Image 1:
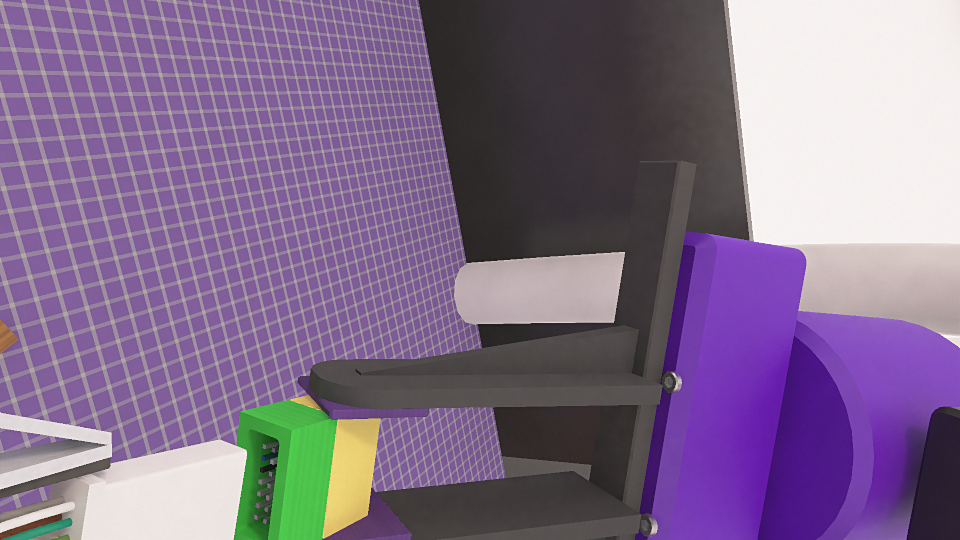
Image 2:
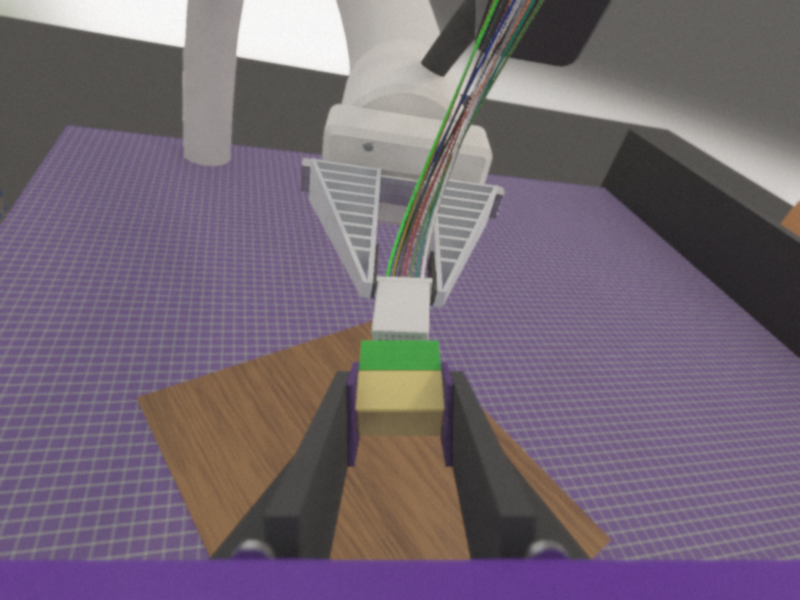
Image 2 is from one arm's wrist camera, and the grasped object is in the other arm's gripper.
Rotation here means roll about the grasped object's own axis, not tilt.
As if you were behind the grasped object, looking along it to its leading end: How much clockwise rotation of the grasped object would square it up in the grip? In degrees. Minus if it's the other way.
-9
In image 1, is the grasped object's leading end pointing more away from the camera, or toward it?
away
